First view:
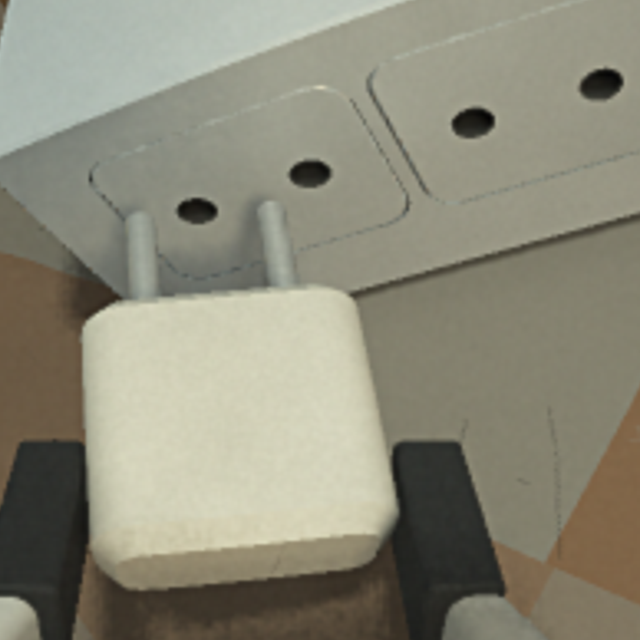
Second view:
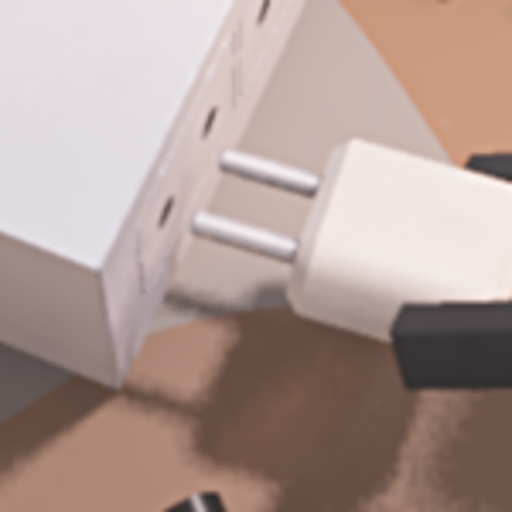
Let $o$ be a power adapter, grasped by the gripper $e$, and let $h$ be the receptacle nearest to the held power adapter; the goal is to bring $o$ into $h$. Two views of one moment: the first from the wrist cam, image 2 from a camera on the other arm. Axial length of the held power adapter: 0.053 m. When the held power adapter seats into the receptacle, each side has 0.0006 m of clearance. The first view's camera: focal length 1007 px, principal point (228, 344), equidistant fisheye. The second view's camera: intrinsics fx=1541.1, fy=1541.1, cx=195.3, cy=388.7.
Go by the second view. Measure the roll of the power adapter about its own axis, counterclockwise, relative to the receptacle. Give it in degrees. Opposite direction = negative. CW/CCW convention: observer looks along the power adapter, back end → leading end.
-28

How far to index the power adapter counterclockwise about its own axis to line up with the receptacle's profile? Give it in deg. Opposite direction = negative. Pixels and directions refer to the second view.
+28

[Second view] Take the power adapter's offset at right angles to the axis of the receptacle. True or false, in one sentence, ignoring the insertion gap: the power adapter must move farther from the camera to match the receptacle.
True, it must move farther from the camera.

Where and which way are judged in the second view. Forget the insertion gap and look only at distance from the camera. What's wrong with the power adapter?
Too close to the camera.

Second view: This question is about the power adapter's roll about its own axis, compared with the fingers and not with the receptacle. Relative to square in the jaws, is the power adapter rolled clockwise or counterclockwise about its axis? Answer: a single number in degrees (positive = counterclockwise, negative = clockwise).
0

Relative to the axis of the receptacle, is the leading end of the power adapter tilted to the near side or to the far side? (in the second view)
Near side

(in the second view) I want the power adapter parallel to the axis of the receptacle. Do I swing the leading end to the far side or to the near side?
Far side

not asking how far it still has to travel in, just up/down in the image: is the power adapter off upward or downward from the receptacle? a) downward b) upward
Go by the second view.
a

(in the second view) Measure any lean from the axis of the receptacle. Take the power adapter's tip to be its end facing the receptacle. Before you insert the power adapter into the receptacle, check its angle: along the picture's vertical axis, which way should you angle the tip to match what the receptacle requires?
Up

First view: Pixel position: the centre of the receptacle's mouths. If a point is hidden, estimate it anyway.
(252, 193)

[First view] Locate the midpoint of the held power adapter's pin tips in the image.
(205, 213)

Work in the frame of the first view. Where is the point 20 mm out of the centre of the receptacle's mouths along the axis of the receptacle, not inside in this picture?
(254, 303)

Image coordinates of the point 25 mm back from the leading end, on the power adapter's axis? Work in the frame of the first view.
(223, 359)

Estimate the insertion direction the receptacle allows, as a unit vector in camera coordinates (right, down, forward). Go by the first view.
[0.00, -0.85, 0.52]

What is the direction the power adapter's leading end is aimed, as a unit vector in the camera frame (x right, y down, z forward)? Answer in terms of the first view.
[-0.11, -0.84, 0.53]

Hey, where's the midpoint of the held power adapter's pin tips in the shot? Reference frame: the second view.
(207, 189)

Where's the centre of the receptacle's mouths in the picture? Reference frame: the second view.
(187, 167)

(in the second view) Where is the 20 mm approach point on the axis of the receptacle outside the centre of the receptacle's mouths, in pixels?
(292, 208)

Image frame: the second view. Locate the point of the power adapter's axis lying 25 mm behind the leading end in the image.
(347, 230)

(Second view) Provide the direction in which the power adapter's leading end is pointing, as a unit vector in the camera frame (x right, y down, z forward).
[-0.95, -0.29, 0.08]

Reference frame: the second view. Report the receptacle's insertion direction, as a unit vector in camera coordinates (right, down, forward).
[-0.92, -0.37, 0.14]

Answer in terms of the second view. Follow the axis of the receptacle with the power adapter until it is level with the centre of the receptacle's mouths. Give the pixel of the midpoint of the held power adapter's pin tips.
(175, 177)

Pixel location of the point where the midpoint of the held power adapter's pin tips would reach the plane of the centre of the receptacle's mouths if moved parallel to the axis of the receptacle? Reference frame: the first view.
(206, 182)
